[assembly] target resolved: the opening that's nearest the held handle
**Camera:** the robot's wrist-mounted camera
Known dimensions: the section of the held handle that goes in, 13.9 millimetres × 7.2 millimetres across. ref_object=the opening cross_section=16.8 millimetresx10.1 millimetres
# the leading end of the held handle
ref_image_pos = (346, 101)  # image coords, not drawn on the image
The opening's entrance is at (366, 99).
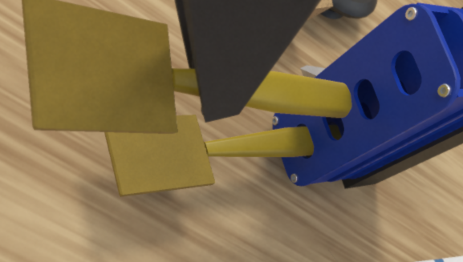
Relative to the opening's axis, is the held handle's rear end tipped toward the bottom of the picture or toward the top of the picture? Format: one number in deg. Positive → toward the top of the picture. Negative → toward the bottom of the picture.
4.7
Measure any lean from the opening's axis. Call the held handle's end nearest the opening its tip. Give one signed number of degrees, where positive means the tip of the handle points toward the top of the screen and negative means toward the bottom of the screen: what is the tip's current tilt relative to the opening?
-4.7
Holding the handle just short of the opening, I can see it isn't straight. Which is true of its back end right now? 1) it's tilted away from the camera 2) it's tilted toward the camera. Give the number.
2
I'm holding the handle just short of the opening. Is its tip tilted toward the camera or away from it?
Away from the camera.
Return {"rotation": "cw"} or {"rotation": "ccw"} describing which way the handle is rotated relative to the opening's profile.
{"rotation": "cw"}
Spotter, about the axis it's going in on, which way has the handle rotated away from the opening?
Clockwise
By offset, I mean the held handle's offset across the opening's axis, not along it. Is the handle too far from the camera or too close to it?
Too far from the camera, by 5 mm.
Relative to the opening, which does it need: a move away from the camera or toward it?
toward
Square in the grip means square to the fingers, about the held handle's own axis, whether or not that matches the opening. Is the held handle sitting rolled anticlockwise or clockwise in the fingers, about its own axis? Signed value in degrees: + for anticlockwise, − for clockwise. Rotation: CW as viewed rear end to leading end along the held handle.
-16.2
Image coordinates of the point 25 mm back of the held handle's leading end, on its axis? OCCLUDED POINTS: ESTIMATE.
(309, 96)
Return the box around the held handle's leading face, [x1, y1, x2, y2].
[341, 90, 351, 111]
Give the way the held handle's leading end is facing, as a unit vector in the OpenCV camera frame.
[0.73, -0.05, 0.68]
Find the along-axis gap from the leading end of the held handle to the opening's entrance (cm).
0.5
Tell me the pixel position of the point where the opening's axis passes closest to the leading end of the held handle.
(356, 99)
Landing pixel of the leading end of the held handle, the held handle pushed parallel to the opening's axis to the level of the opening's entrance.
(355, 100)
